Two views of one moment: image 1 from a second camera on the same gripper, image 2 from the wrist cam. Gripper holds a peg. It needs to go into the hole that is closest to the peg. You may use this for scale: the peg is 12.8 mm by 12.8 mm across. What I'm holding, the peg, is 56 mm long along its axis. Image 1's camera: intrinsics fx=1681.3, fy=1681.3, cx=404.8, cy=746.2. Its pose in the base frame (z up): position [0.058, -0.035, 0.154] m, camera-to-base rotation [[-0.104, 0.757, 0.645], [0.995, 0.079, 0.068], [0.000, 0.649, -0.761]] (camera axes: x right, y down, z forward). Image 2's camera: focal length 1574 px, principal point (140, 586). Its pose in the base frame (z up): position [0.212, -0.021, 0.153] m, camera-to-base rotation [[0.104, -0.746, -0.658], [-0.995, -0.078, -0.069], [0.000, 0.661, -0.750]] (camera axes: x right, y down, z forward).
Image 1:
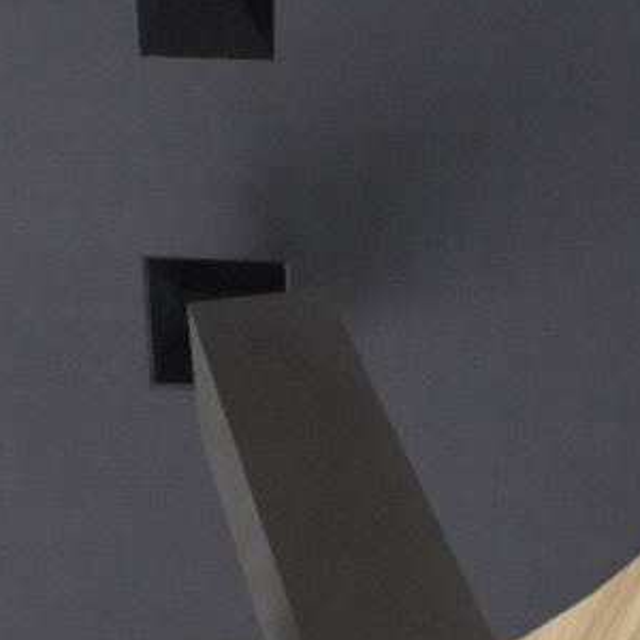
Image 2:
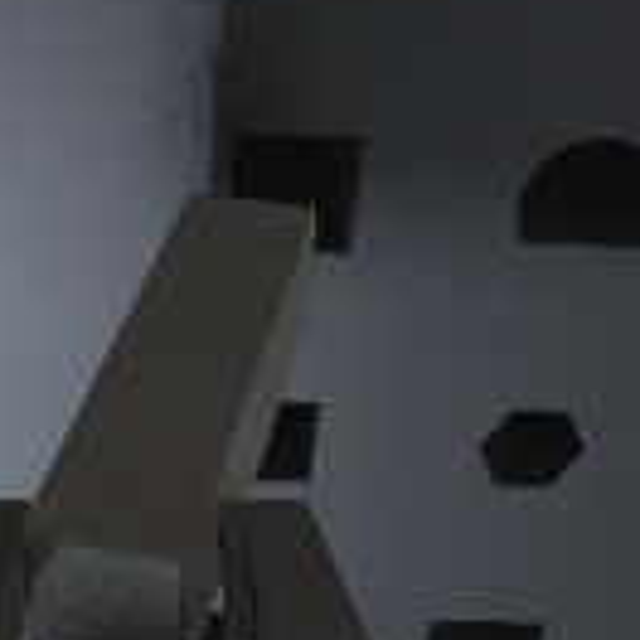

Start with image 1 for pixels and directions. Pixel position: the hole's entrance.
(218, 327)
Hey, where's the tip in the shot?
(260, 355)
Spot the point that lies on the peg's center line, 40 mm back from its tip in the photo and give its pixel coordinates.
(356, 604)
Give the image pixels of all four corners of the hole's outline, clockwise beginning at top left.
(146, 261), (284, 265), (286, 389), (154, 385)
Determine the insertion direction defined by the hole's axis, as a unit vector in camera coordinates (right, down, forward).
[0.00, -0.65, 0.76]
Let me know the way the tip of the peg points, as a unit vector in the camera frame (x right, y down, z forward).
[-0.25, -0.64, 0.72]
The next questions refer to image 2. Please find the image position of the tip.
(250, 255)
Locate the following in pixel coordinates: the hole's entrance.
(292, 198)
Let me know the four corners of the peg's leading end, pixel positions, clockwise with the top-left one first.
(196, 196), (310, 210), (302, 312), (193, 297)
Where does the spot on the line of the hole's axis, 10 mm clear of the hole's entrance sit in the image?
(299, 245)
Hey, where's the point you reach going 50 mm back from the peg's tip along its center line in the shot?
(125, 557)
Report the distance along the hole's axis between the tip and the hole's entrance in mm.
9.0 mm
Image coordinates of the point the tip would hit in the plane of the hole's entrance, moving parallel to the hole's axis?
(245, 212)
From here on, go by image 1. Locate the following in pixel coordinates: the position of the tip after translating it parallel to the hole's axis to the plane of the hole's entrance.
(266, 311)
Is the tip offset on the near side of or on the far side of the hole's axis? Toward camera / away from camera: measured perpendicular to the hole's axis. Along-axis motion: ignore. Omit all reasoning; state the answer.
Near side
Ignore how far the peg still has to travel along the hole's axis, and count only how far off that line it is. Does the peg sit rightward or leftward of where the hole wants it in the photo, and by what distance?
Rightward, 4.3 mm
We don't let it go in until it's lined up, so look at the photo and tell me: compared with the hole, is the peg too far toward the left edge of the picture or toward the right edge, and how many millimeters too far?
Toward the right edge, 4.3 mm
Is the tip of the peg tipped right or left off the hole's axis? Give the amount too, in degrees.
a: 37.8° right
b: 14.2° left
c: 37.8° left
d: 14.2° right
b
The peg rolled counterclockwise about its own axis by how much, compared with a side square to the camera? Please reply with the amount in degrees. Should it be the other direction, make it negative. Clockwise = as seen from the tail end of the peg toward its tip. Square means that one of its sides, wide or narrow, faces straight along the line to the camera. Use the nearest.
-15.9
